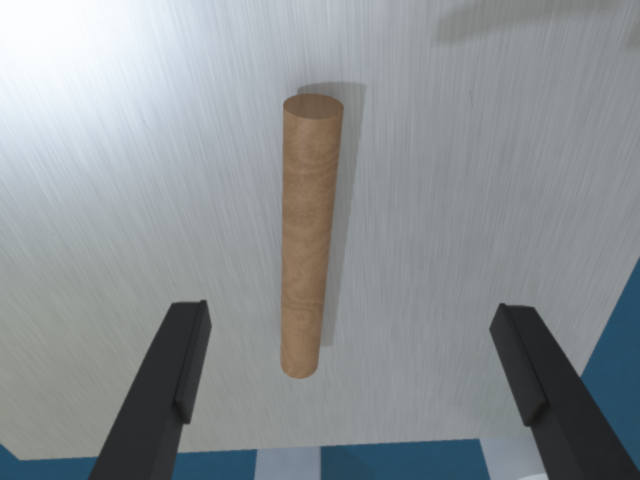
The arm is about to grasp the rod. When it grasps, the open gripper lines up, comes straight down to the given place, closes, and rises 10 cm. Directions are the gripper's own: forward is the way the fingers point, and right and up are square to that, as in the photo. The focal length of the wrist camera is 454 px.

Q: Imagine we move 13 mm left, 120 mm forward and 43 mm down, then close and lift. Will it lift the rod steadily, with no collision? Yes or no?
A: Yes

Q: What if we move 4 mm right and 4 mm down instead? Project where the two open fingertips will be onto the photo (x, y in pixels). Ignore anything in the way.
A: (227, 323) and (504, 325)

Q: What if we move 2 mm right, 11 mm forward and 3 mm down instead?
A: (227, 286) and (485, 289)

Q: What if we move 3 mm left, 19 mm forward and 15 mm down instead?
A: (216, 295) and (449, 298)

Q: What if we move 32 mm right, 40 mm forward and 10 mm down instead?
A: (336, 239) and (546, 242)

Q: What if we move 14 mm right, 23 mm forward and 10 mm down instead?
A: (275, 273) and (506, 276)

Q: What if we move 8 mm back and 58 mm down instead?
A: (230, 457) and (450, 458)

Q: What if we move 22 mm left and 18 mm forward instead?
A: (140, 258) and (393, 262)

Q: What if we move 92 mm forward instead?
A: (252, 132) and (424, 135)
